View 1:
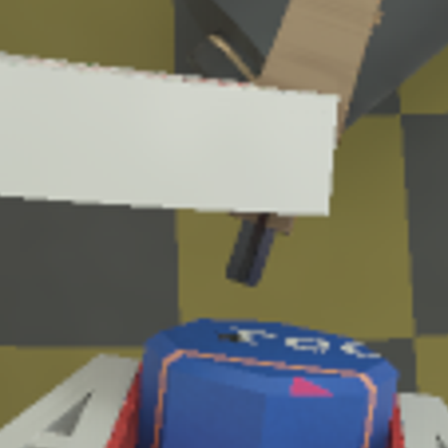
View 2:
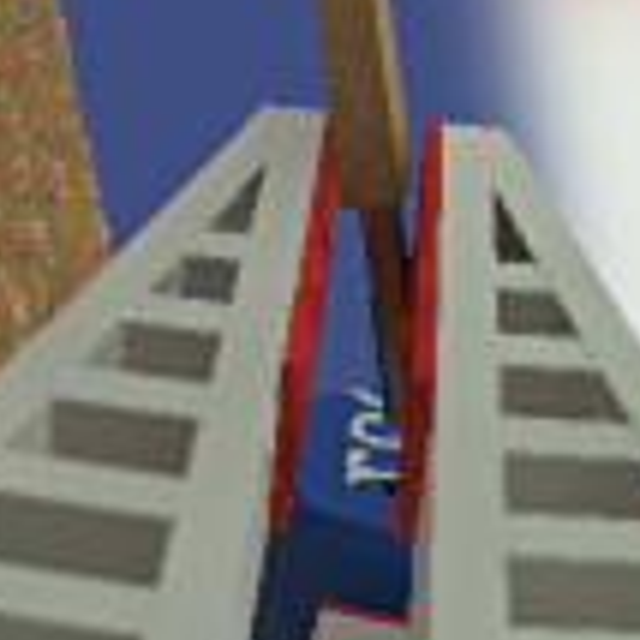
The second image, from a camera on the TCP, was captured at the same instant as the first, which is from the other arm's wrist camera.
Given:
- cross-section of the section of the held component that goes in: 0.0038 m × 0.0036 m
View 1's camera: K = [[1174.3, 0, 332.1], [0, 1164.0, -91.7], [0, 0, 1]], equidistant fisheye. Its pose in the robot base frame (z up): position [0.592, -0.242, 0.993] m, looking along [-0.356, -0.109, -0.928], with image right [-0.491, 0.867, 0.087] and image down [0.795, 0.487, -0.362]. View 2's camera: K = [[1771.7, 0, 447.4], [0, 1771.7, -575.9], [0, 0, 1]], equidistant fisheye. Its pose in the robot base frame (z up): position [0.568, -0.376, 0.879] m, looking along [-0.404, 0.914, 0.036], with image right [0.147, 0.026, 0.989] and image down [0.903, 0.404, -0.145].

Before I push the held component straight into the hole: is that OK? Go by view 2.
Not yet. Swing the held component's rear end 13.6° right and 11.2° to the near side, pivoting on its tip. Twist it 3.1° counterclockwise, as seen from its rear end. Then push it straight in.
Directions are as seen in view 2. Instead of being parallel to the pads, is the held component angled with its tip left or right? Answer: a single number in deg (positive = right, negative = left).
13.2
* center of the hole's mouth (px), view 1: (231, 337)
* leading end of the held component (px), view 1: (238, 282)
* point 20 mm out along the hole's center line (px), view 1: (255, 152)
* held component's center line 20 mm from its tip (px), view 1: (300, 106)
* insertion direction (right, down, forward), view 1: [-0.13, 0.98, -0.13]
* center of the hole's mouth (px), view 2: (402, 486)
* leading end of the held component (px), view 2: (411, 419)
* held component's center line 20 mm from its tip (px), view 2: (374, 159)
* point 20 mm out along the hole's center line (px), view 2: (431, 253)
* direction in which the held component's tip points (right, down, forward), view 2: [0.13, 0.97, -0.21]
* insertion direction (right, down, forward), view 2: [-0.10, 0.99, -0.02]
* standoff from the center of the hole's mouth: 6 mm
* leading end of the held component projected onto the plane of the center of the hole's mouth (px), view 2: (402, 486)
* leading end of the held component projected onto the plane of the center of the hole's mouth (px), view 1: (231, 337)
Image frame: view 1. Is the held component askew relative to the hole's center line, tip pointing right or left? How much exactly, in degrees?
11.8° left
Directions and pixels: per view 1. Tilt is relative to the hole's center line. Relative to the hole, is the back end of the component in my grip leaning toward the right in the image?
Yes
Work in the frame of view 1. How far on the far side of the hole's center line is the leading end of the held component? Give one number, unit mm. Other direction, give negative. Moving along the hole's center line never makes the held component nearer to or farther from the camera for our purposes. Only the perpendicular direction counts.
0
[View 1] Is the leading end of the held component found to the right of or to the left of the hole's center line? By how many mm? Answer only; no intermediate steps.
0 mm
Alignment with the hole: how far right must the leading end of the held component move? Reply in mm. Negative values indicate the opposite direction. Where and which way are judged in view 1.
0
